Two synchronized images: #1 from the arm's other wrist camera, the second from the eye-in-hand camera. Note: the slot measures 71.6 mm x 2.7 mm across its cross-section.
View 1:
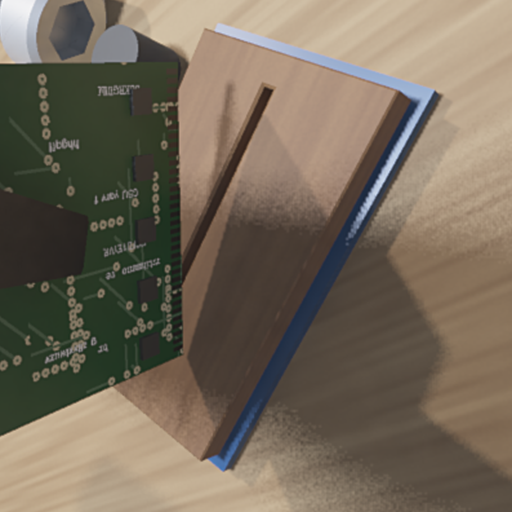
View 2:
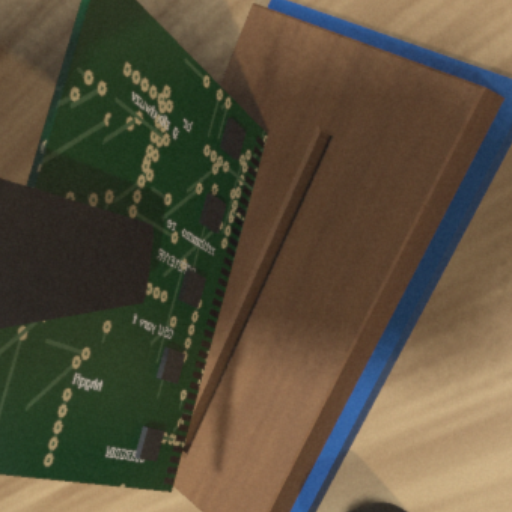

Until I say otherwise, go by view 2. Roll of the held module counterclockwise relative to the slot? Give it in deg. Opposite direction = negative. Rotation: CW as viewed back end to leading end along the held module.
20
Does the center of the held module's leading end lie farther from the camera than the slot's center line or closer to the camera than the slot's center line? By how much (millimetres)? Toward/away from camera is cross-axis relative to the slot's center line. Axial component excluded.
closer, 0.5 mm
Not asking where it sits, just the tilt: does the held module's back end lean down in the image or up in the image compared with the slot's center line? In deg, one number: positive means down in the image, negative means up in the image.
-13
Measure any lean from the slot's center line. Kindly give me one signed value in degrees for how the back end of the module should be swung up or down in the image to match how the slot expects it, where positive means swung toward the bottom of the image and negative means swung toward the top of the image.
+13°
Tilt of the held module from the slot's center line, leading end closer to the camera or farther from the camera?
farther
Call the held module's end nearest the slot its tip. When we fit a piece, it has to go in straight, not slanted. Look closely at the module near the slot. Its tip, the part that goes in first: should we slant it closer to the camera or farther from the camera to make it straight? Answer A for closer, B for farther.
A
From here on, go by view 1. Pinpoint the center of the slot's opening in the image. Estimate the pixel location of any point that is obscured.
[203, 225]
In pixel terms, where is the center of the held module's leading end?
[178, 217]
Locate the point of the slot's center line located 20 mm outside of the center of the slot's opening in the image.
[158, 219]
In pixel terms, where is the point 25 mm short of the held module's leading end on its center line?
[101, 235]
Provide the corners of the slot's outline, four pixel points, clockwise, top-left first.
[262, 87], [272, 90], [151, 347], [144, 341]
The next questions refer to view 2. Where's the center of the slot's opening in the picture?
[247, 302]
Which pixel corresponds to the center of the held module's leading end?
[217, 309]
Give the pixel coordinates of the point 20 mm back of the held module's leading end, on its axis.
[164, 281]
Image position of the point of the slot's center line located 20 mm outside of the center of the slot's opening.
[184, 301]
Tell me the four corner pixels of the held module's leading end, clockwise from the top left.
[259, 141], [266, 141], [174, 485], [166, 482]
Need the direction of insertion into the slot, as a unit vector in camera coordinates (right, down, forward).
[0.66, 0.00, 0.75]
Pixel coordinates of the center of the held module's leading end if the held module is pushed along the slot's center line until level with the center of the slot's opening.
[249, 309]
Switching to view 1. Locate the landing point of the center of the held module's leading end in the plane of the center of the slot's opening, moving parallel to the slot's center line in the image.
[201, 220]
